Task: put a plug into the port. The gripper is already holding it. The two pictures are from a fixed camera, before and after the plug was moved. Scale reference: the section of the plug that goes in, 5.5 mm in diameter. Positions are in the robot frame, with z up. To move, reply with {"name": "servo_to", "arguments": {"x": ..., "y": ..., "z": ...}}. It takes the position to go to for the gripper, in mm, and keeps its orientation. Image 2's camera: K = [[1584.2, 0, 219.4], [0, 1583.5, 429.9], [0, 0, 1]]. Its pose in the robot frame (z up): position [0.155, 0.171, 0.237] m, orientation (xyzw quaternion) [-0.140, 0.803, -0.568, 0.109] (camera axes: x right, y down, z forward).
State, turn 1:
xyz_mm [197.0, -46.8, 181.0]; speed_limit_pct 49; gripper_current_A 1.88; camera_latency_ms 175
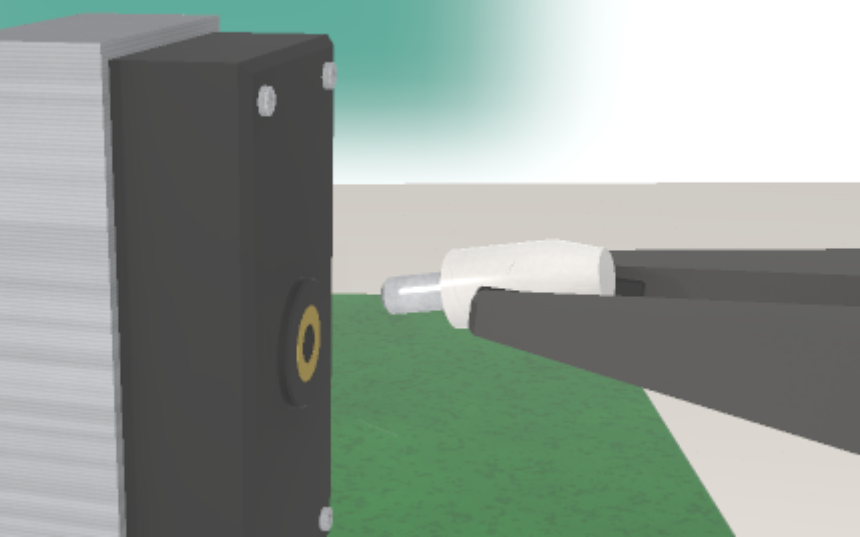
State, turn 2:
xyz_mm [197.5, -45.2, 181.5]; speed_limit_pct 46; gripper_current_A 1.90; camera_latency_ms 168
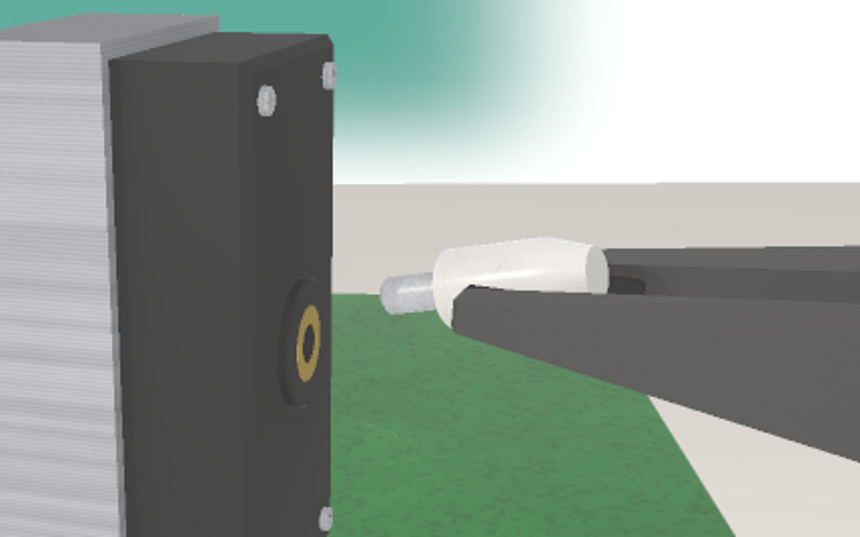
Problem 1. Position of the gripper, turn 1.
[197.0, -46.8, 181.0]
